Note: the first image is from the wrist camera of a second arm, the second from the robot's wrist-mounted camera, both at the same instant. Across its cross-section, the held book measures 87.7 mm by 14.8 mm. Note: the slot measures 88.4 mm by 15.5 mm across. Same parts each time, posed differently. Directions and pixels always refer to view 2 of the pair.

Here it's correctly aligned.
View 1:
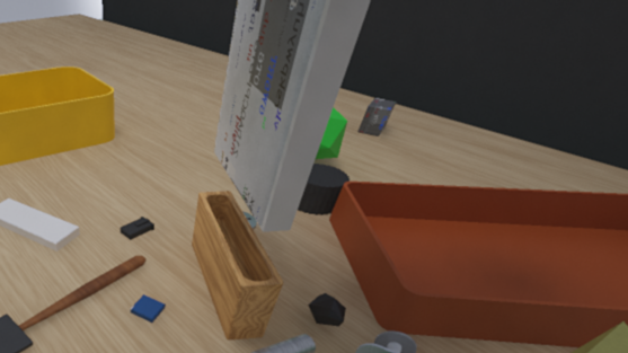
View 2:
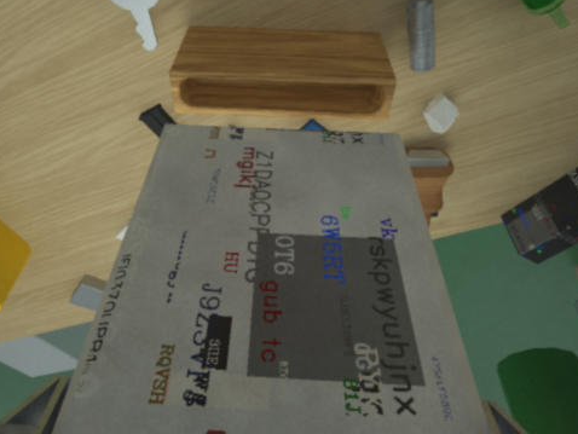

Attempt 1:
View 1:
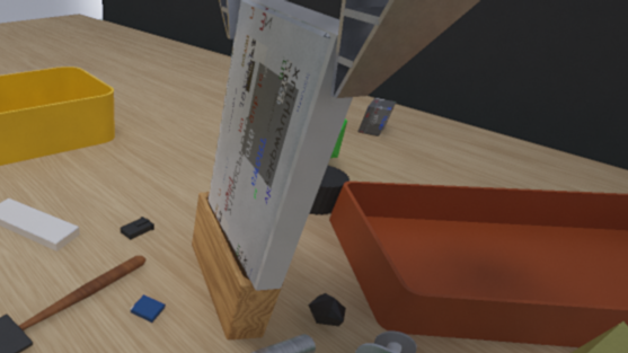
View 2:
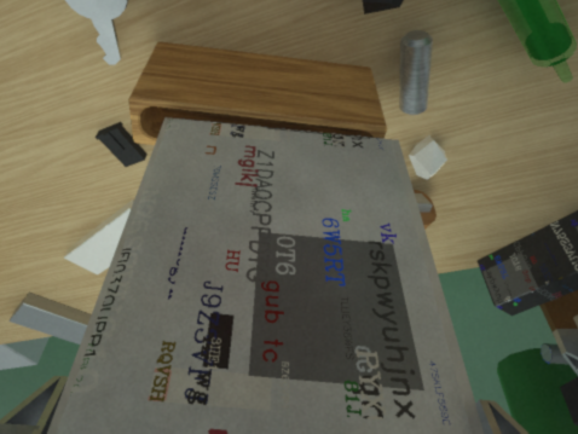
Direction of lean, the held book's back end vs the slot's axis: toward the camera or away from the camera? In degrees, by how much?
0 degrees
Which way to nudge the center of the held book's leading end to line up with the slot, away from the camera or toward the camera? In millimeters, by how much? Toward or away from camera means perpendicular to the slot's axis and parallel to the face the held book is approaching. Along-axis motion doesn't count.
Toward, 1 mm
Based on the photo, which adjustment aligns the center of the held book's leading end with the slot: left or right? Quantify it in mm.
Left, 9 mm
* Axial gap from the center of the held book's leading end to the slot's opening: 1 mm
